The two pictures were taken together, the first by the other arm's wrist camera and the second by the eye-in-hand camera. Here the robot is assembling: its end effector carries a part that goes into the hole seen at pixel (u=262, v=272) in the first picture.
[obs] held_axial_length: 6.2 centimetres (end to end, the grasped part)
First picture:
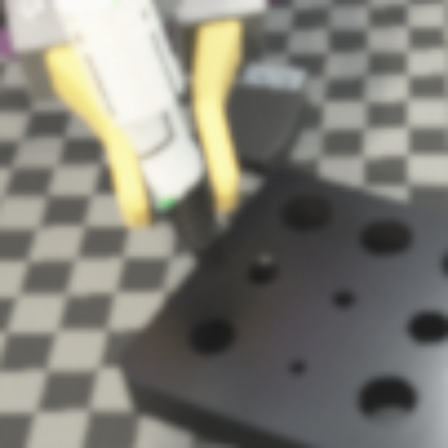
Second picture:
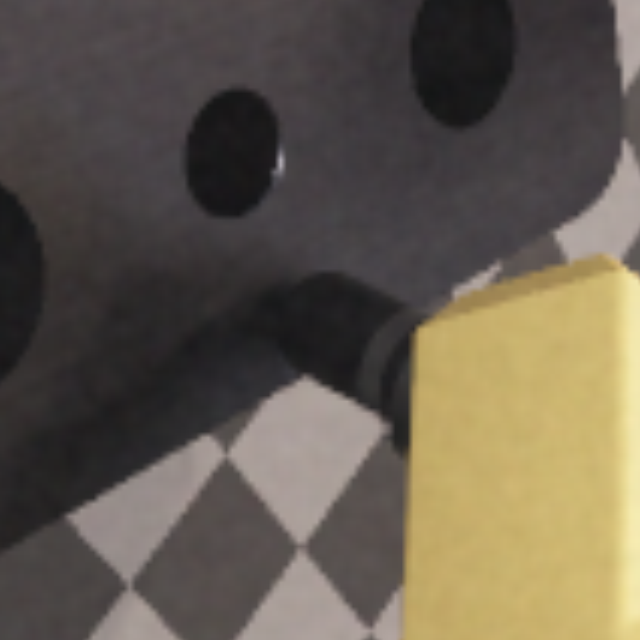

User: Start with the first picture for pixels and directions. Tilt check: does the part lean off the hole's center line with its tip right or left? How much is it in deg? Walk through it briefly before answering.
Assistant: Tip at [211, 263]
50 mm back along its center line: [123, 51]
If it were straight, that would be at [168, 63]
The difference has a component of 42.5 px left
At about 5.83 px/mm, that's 42.5 / 5.83 = 7.3 mm
Its rear end leans asin(7.3 / 50) = 8° that way, so its tip points right
So: Right, 8°
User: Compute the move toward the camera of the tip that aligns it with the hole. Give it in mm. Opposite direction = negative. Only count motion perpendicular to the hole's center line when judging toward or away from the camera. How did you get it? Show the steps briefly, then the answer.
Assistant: The first picture: tip at [211, 263], hole at [262, 272]
The second picture: tip at [309, 316], hole at [235, 155]
Let g be the gap along the axis, d the offset away from the first picture's camera, and s the offset to the right in the first picture
s ≈ -9.5 mm
In the first picture it looks 3.5 mm out along the axis: 0.7 g + 0.71 d + 0.02 s = 3.5
In the second picture it looks 5.5 mm out along the axis: 0.69 g - 0.28 d - 0.66 s = 5.5
Solving: g = 0.7 mm, d = 4.5 mm
So: 4.5
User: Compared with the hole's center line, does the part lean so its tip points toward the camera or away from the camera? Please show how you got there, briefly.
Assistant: Tip at [211, 263]
50 mm back along its center line: [123, 51]
If it were straight, that would be at [168, 63]
The difference has a component of 24.3 px away from the camera
At about 3.35 px/mm, that's 24.3 / 3.35 = 7.3 mm
Its rear end leans asin(7.3 / 50) = 8° that way, so its tip points toward the camera
So: Toward
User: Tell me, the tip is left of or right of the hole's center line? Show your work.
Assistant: Tip at [211, 263], hole at [262, 272]
Gap along the axis ≈ 0.7 mm
Pushed straight in, it lands at [212, 265]
Its miss has a component of 47.8 px left
Scale that way ≈ 5.05 px/mm
Offset = 47.8 / 5.05 = 9.5 mm
So: Left
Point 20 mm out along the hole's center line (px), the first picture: [249, 199]
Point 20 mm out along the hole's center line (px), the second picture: [530, 213]
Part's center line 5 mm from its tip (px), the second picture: [375, 350]
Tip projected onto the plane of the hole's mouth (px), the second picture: [300, 314]
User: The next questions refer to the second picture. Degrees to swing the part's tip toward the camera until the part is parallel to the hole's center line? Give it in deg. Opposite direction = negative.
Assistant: -5
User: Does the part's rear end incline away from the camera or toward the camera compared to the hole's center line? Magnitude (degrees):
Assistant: Away, 5°
